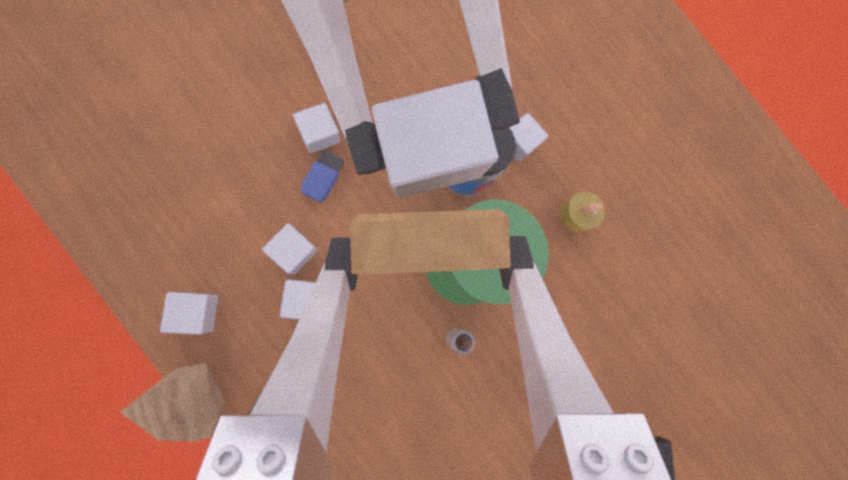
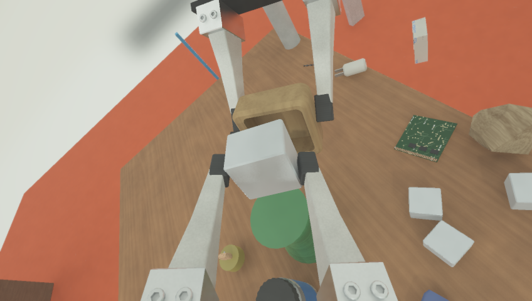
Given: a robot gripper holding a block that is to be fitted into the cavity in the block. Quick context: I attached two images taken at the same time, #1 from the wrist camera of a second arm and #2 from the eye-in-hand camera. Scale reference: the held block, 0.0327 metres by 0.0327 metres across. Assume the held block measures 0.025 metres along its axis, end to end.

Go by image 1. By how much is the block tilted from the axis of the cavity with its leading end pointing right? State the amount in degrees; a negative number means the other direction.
12
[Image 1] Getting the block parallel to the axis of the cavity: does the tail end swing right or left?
right
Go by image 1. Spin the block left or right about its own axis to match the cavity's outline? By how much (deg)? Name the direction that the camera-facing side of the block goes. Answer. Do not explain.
1° right
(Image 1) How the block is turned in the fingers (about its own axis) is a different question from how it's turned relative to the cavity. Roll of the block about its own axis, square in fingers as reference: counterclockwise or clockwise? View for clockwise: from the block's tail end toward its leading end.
counterclockwise
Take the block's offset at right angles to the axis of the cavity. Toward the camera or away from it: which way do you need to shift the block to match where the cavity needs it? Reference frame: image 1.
Away
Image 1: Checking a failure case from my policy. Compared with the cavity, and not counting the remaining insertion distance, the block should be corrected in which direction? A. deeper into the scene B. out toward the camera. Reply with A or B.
A
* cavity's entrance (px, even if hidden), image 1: (422, 216)
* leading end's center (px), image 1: (442, 181)
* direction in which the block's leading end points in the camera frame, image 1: [0.25, 0.97, 0.00]
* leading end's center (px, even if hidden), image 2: (264, 145)
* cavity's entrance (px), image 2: (280, 135)
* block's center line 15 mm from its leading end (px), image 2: (264, 165)
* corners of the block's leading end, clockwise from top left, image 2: (228, 135), (280, 118), (296, 154), (250, 166)
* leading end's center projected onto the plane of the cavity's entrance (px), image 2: (267, 131)
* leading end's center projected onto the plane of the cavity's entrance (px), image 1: (443, 214)
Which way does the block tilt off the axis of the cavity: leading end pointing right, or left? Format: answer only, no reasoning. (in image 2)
left
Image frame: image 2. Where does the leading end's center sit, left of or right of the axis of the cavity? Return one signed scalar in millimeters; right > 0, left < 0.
-8.3
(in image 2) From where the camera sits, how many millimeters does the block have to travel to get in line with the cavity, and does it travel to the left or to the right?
8.3 mm, to the right
